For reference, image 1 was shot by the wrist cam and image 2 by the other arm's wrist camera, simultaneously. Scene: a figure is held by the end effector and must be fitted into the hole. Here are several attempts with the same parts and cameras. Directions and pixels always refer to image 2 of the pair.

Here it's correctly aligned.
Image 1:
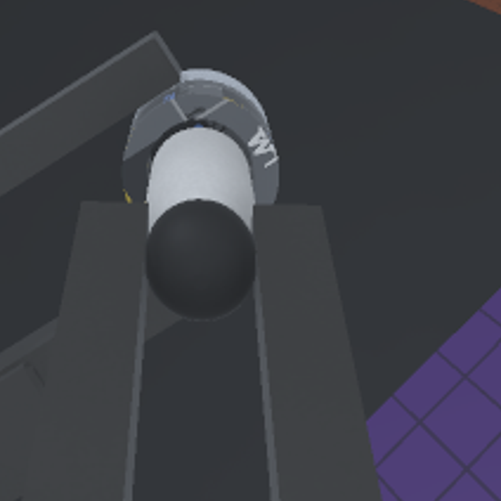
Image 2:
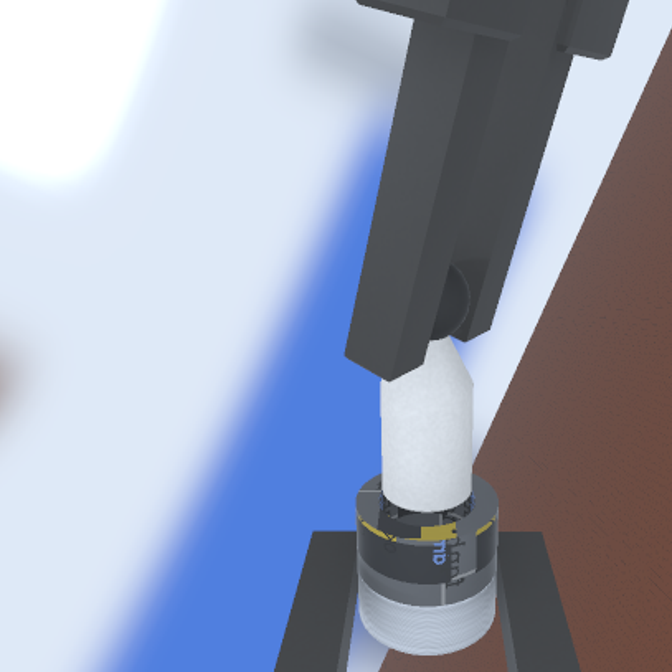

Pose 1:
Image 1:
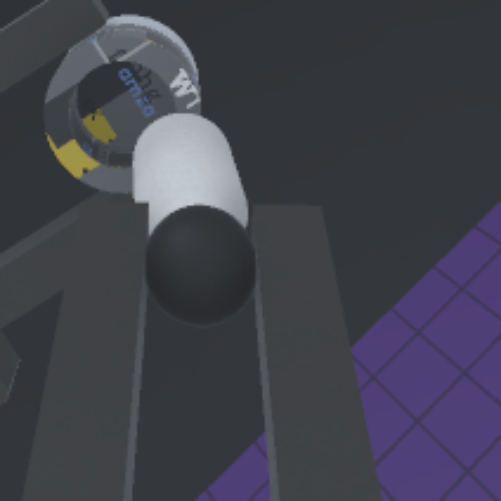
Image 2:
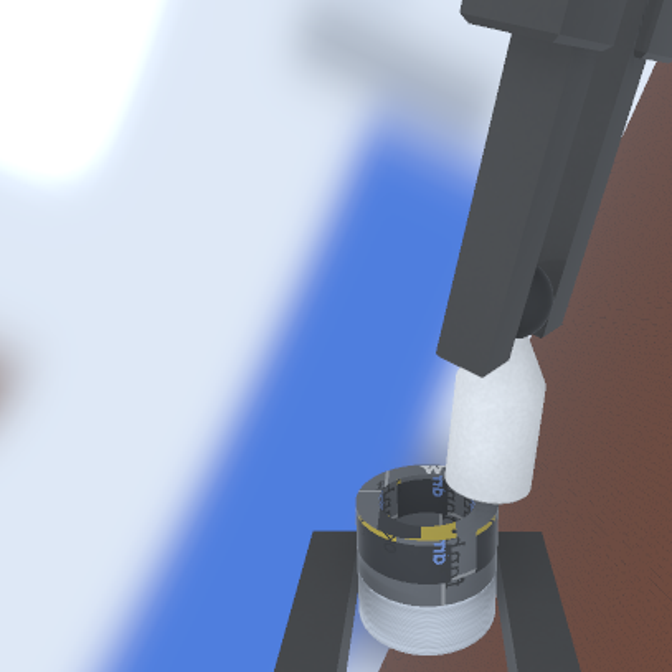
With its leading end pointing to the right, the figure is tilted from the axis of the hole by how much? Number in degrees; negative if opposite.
-5

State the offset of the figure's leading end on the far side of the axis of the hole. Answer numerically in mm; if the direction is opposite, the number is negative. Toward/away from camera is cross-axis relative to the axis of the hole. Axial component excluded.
5.1

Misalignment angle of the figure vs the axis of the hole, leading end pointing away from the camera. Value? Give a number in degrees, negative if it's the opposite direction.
-1

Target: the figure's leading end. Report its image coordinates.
[487, 482]

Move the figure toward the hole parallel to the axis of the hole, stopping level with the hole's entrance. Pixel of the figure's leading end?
[487, 486]

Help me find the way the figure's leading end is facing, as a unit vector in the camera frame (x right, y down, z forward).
[-0.09, 0.96, 0.26]

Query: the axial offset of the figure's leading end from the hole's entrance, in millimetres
0.9 mm

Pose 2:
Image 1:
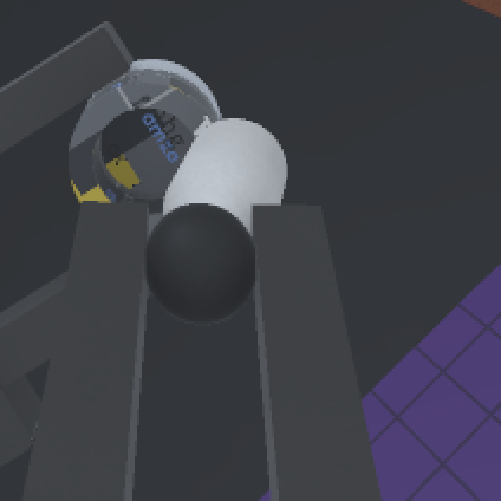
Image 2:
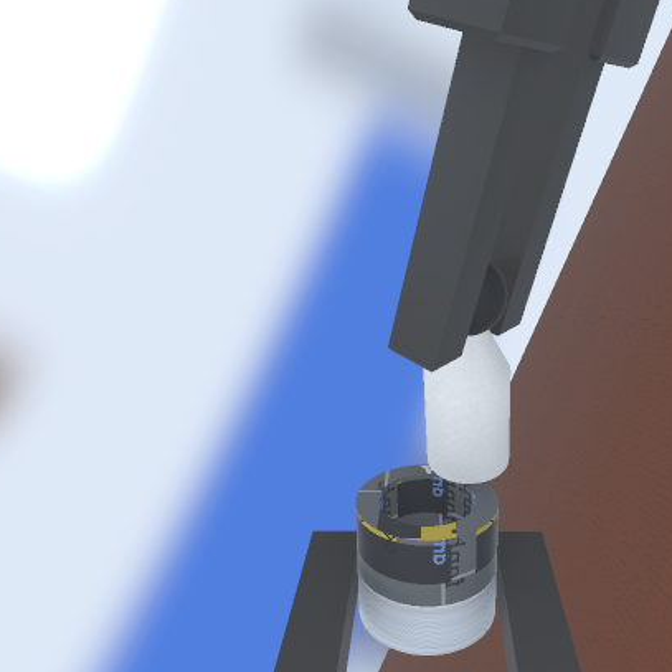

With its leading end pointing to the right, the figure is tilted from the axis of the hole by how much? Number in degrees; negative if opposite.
2

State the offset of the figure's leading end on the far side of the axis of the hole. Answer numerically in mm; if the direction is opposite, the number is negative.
13.2

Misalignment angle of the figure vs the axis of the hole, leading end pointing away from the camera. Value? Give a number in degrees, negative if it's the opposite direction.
10

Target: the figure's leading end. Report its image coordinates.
[468, 458]

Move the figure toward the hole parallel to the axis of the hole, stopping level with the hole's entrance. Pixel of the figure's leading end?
[467, 465]

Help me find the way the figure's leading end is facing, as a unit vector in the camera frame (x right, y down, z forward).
[0.05, 0.90, 0.44]

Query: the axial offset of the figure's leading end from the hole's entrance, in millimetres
1.6 mm

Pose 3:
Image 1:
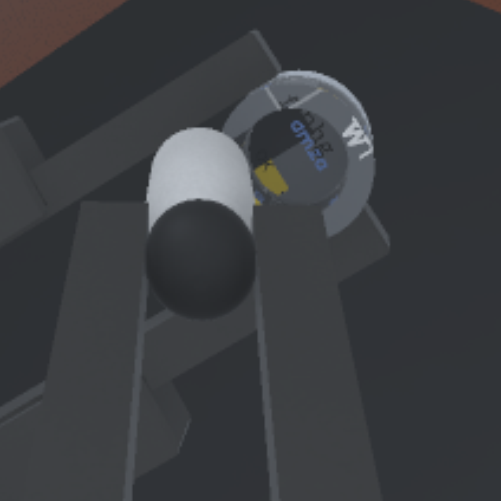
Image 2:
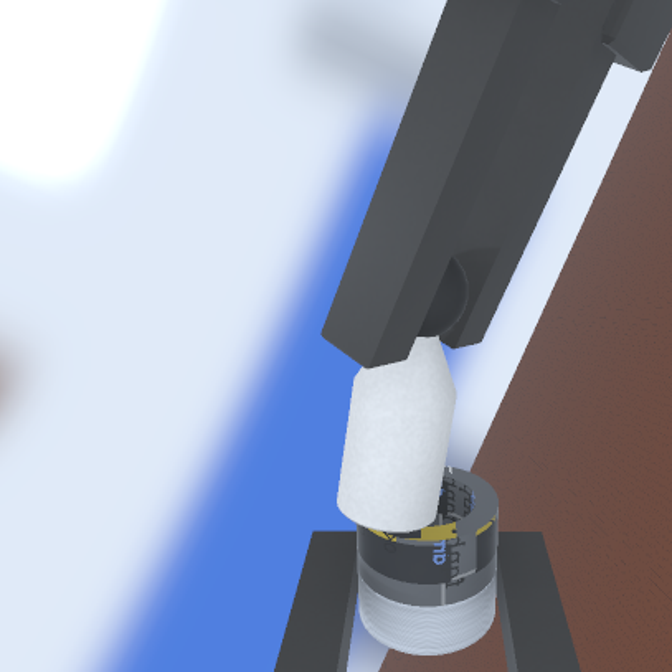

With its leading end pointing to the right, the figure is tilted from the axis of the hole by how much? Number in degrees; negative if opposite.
-9

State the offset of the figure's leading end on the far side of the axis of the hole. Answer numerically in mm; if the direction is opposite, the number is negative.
-13.7

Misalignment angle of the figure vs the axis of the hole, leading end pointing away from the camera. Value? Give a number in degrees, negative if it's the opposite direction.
-5

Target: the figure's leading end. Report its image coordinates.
[386, 508]

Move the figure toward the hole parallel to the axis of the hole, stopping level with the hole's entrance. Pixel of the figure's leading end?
[387, 542]

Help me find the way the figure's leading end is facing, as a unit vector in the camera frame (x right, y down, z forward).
[-0.15, 0.97, 0.19]

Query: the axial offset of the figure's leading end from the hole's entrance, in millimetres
6.5 mm

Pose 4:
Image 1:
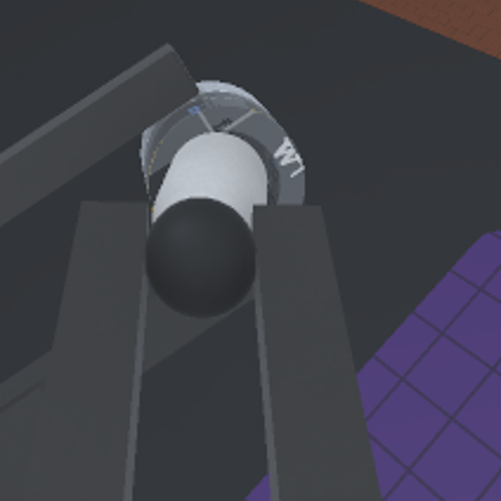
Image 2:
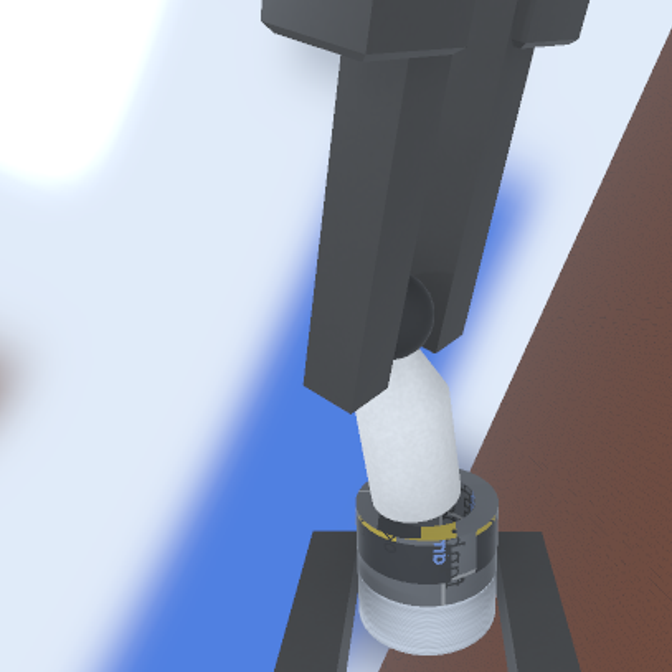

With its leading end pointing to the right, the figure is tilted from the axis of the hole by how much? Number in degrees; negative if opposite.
7

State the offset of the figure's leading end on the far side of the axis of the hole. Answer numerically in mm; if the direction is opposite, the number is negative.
-0.9

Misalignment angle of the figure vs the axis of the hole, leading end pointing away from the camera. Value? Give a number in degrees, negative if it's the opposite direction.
9

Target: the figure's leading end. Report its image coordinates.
[416, 493]

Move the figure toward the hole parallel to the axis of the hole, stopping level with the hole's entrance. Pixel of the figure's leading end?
[416, 501]

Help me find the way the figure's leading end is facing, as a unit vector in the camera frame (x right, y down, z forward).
[0.12, 0.90, 0.42]

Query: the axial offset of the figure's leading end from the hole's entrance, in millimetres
1.7 mm

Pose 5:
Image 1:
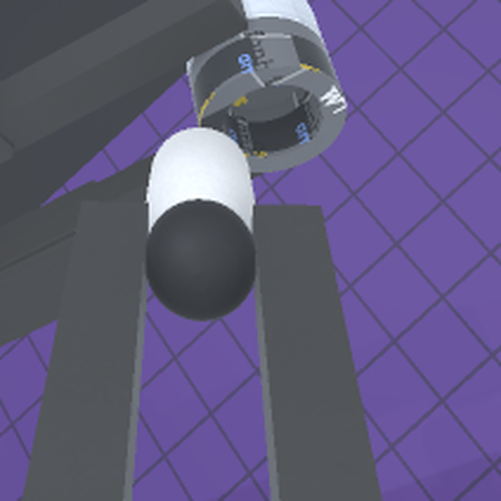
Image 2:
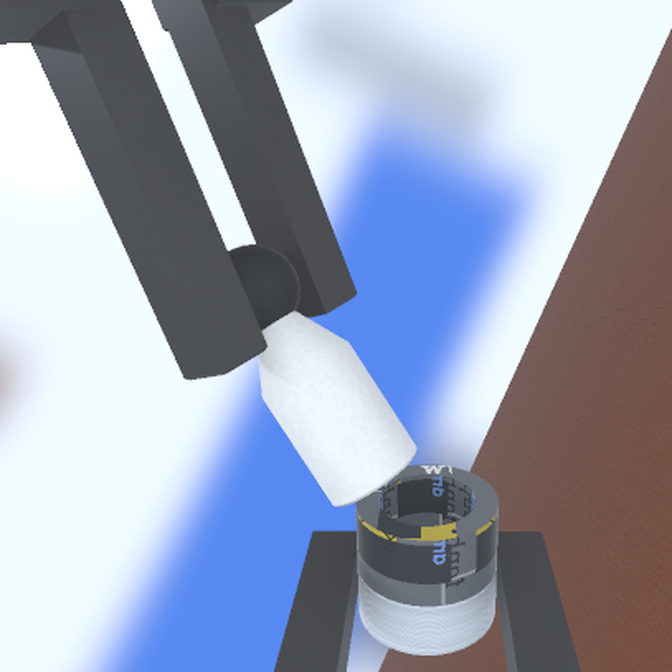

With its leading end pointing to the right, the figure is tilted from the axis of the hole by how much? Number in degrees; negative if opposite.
32

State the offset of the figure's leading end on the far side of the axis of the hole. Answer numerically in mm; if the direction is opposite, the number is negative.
-12.1

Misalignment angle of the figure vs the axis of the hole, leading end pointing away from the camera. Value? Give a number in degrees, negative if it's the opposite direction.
-14

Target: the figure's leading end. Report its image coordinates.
[376, 477]

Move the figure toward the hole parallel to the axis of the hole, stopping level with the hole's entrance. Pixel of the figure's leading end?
[377, 537]

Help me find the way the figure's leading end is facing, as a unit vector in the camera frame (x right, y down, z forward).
[0.54, 0.84, 0.05]

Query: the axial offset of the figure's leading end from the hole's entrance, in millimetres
11.4 mm
